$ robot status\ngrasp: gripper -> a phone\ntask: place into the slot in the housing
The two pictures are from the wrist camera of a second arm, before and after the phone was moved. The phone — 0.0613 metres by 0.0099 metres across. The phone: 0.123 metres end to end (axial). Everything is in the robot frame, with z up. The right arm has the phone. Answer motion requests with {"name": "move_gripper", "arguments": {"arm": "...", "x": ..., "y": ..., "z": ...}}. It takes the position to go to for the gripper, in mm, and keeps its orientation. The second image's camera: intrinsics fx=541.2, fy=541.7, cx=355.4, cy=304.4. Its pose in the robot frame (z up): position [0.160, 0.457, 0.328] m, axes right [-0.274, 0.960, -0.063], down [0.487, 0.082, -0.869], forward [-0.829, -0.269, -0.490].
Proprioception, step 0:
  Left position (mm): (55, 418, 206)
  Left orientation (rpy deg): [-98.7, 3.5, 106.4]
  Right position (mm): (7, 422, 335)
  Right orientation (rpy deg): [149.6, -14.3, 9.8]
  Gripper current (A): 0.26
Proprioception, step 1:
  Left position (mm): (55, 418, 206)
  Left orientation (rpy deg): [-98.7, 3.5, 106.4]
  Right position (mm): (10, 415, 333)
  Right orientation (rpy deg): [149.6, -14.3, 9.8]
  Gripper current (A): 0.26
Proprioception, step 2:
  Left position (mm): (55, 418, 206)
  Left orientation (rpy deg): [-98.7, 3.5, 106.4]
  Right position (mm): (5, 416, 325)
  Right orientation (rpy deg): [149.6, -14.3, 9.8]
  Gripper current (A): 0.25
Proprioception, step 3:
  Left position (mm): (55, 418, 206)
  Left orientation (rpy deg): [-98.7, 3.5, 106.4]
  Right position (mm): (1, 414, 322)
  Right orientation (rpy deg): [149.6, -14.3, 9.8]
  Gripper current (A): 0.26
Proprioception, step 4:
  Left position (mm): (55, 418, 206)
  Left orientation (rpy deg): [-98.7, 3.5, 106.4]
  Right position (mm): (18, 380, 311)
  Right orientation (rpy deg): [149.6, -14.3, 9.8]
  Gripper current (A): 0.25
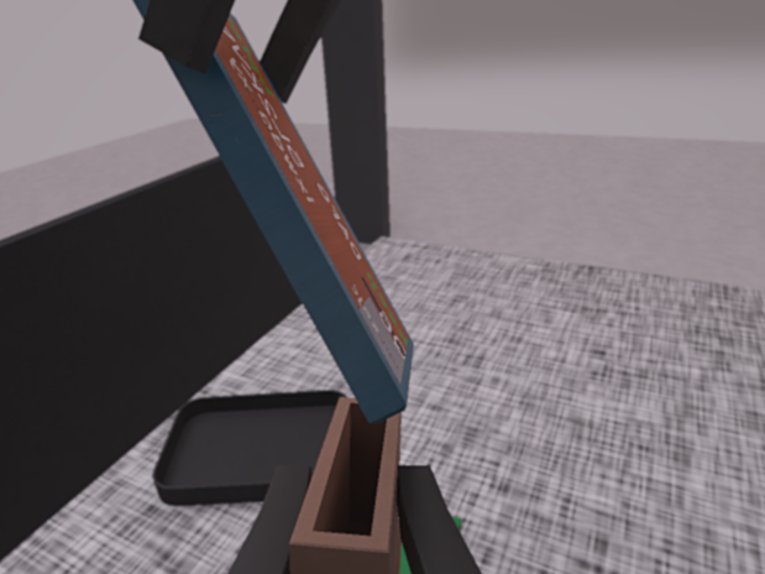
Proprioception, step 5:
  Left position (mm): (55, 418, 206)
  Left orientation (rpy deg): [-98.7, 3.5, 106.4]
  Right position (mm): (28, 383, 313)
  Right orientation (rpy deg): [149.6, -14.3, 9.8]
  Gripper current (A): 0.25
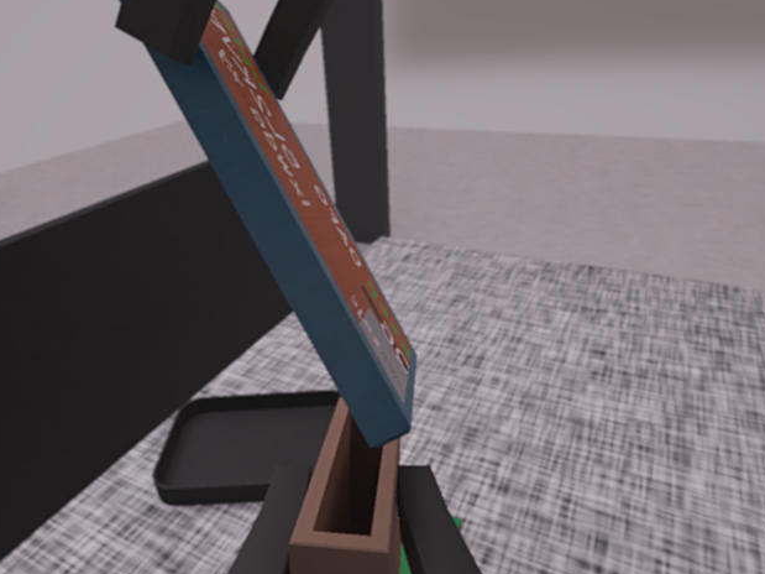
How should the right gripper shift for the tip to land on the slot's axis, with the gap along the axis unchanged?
{"name": "move_gripper", "arguments": {"arm": "right", "x": 31, "y": 372, "z": 314}}
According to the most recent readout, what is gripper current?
0.25 A
